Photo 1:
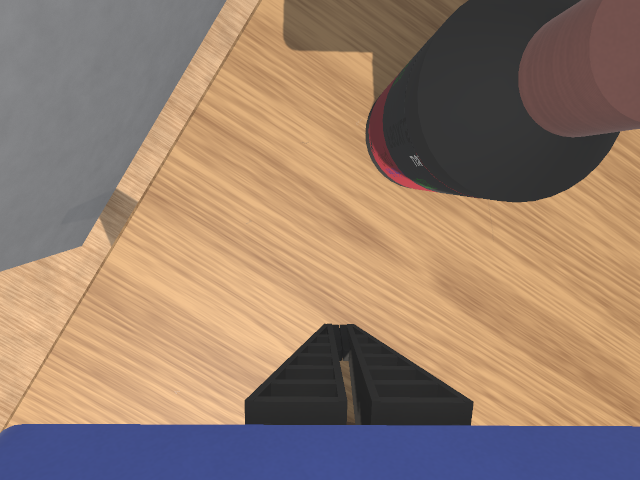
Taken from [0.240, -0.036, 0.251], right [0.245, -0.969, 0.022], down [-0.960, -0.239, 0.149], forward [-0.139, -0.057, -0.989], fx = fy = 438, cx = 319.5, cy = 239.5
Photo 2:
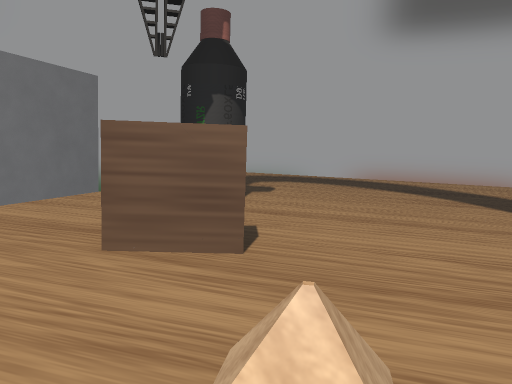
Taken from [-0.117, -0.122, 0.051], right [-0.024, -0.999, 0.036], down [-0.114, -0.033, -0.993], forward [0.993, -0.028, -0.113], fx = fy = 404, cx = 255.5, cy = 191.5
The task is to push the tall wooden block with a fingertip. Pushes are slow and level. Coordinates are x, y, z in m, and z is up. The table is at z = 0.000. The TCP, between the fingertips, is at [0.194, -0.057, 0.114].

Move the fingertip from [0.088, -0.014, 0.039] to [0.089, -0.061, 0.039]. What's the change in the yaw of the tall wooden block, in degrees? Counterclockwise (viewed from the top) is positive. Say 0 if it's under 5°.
0
